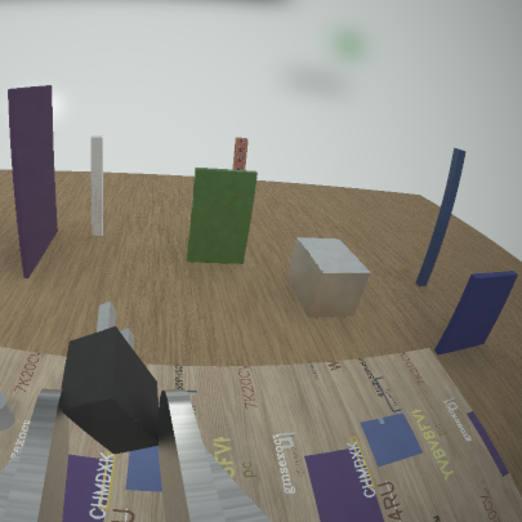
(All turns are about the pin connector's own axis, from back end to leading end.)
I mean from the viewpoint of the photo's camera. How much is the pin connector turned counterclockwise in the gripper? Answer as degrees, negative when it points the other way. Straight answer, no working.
+28

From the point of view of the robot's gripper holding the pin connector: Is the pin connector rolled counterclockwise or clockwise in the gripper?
counterclockwise

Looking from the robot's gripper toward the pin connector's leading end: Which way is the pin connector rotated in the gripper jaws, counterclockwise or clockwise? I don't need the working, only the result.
counterclockwise

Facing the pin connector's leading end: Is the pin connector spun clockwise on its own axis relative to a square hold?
yes
